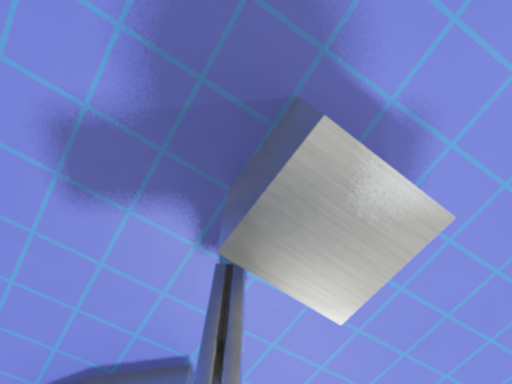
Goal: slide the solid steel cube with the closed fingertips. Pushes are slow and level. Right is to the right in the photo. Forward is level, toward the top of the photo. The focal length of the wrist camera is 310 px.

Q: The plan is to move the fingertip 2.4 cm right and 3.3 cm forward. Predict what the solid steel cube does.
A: It slides along with almost no turn.
